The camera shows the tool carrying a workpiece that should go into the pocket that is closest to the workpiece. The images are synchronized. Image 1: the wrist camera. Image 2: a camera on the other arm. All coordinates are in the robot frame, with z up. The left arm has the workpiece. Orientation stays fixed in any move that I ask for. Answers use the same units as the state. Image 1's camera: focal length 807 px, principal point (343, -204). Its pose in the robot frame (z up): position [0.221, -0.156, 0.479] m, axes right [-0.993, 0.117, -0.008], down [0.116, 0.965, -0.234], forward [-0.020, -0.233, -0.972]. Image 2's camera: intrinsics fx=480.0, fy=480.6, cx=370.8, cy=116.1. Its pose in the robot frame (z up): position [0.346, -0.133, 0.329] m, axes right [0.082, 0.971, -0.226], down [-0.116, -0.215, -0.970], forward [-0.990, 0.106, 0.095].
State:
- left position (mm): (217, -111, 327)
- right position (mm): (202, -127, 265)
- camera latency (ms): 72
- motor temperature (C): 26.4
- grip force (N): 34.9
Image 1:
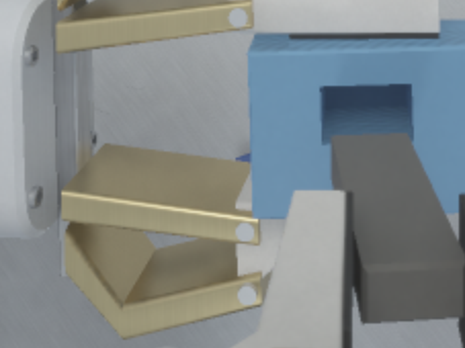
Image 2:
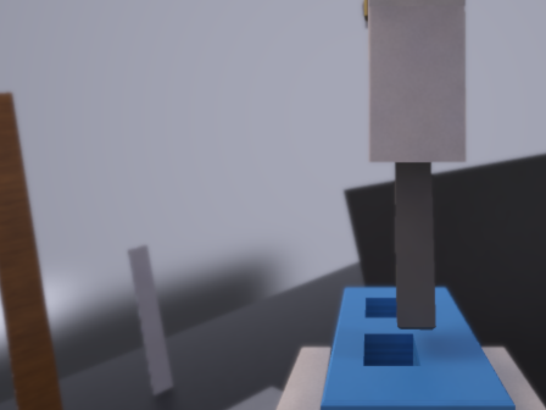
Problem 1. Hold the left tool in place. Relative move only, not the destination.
(0, 0, 0)
